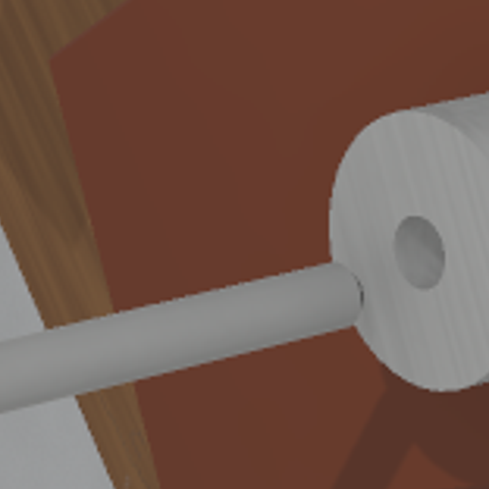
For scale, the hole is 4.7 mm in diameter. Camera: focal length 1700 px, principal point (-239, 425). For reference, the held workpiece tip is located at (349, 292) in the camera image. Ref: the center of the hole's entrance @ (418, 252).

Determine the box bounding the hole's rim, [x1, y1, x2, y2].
[393, 215, 445, 289]

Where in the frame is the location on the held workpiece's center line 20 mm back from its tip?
(76, 358)

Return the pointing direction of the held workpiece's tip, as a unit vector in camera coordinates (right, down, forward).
[0.93, -0.23, 0.27]

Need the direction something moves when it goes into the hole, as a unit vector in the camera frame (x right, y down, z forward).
[0.93, -0.22, 0.28]

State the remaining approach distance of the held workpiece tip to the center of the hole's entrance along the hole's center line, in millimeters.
1.5 mm

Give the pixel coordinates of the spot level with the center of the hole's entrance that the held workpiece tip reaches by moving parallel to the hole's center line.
(369, 287)

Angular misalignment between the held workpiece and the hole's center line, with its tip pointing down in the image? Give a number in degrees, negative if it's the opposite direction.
-0.1

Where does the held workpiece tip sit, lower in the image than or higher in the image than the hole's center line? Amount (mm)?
Lower, 1.4 mm

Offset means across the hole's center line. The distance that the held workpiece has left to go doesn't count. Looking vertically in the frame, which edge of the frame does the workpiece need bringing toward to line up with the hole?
The top edge

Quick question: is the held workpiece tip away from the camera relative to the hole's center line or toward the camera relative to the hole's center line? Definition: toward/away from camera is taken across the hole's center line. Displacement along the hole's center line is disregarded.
Away

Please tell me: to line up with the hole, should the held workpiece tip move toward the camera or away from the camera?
Toward

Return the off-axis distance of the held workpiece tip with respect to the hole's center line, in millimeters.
5.7 mm
